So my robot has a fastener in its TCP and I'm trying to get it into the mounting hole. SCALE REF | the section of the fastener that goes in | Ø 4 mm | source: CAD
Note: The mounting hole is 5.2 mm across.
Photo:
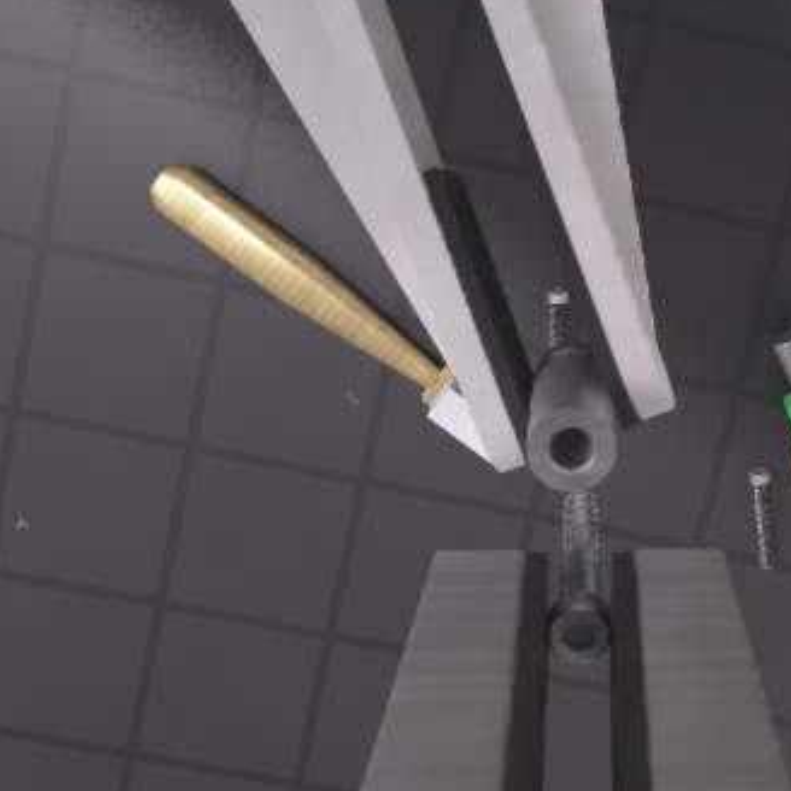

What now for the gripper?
Shift the fastener 1 mm to the left and 6 mm nearer to the camera. Then push it straight in.
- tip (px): (580, 505)
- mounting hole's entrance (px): (571, 450)
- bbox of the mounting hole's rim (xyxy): [548, 428, 594, 471]
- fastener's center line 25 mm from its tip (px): (579, 627)
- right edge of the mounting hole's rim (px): (594, 450)
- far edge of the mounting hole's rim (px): (571, 471)
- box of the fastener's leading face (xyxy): [563, 490, 597, 521]
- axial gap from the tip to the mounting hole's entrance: 2 mm
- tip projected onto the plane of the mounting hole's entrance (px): (580, 496)
